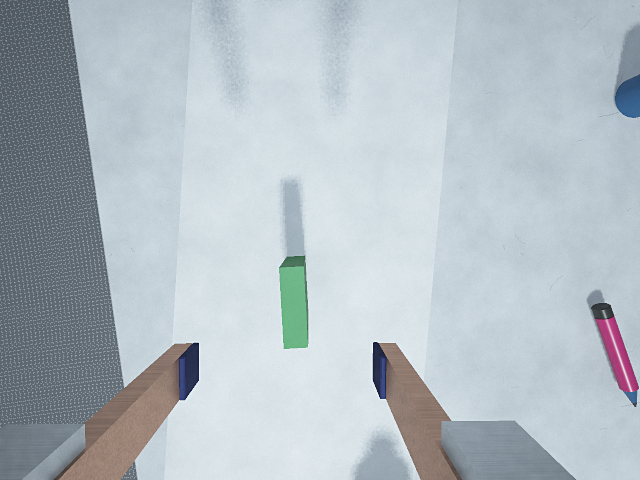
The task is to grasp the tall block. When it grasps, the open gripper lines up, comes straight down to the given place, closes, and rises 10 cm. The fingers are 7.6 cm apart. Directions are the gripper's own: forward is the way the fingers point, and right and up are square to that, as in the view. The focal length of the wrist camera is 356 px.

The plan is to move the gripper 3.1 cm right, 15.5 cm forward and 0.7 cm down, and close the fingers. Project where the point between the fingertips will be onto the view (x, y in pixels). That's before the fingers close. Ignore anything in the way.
(333, 300)

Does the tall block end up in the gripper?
No.
